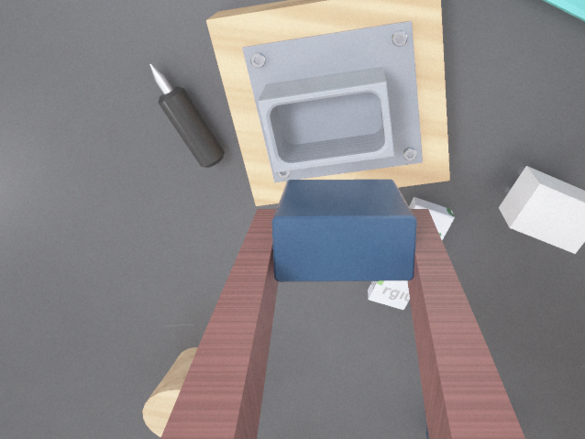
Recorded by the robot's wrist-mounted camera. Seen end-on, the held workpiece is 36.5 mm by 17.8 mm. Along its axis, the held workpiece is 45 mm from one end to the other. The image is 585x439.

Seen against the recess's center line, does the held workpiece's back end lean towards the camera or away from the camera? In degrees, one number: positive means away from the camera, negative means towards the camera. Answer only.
-14
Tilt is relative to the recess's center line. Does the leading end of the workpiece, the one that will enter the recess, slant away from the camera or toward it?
away
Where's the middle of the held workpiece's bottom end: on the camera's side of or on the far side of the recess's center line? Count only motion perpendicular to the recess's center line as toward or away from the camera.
Far side
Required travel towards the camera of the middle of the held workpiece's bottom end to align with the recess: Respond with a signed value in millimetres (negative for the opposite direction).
13.1
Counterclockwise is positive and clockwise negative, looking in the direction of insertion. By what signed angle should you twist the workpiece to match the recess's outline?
+9°
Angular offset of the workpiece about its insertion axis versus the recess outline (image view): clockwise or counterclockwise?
clockwise
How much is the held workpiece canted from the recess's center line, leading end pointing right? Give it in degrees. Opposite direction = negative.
-1
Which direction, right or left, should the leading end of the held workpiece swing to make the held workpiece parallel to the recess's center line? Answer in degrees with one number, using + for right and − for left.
1
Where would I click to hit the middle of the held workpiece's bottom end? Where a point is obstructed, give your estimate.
[340, 204]
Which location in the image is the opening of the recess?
[328, 129]
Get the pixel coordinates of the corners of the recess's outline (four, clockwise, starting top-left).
[266, 107], [379, 91], [386, 151], [280, 165]
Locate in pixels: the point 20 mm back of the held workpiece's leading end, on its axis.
[342, 221]
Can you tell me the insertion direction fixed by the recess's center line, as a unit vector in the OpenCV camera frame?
[0.00, -0.50, 0.87]
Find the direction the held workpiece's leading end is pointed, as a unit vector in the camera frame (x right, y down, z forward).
[-0.03, -0.28, 0.96]
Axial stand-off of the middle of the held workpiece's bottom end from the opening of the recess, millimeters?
36.1 mm
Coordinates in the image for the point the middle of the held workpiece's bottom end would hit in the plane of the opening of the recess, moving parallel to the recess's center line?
[341, 161]
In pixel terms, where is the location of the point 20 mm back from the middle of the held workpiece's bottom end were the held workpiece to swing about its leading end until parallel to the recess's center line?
[340, 236]
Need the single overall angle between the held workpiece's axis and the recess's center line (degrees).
14
